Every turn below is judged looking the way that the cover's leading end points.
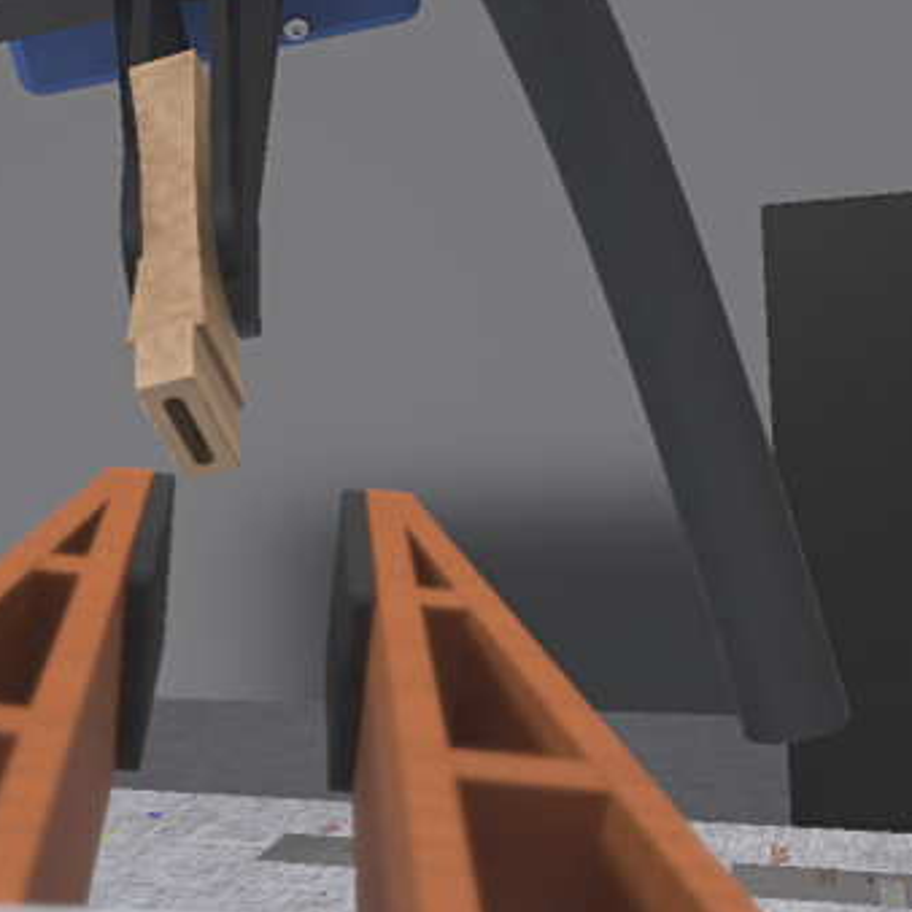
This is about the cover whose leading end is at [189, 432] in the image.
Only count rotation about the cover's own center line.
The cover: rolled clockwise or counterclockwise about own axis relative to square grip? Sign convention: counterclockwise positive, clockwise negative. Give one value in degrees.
-7
